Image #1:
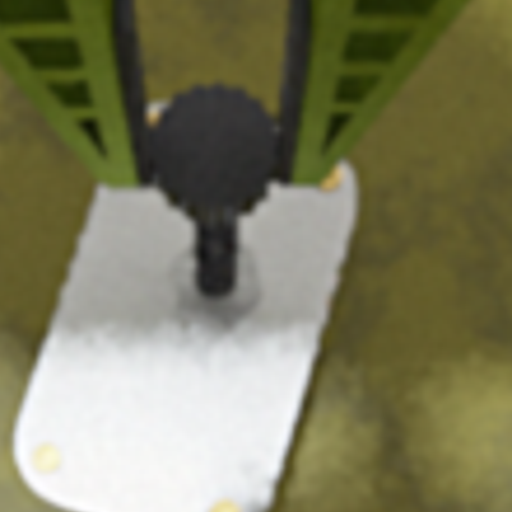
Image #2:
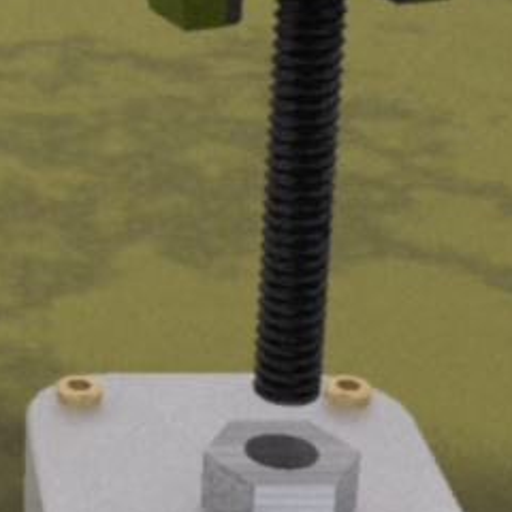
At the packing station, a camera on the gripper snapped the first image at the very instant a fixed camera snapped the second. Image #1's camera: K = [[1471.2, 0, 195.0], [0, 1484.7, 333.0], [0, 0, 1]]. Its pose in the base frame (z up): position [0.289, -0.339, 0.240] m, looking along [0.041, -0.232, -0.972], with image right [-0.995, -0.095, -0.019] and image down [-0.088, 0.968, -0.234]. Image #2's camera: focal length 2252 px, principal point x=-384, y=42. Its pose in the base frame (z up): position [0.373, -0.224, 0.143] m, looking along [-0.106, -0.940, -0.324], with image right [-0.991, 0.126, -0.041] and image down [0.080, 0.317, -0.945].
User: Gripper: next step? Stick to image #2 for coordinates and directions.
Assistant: It's lined up and straight, so guide it straight in.
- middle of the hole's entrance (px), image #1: x=215, y=277
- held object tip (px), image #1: x=216, y=264
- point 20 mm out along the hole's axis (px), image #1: x=214, y=234
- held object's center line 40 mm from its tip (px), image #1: x=214, y=162
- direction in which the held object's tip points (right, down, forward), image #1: [0.02, 0.23, 0.97]
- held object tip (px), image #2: x=286, y=392
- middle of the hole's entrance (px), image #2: x=281, y=451
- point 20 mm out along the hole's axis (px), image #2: x=294, y=246
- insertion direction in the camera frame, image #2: [0.04, 0.95, 0.32]
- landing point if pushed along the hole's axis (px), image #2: x=282, y=450
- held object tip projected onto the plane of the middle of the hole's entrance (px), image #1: x=216, y=276
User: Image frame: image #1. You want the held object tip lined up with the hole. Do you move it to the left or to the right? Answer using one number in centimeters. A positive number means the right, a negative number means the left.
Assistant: -0.02
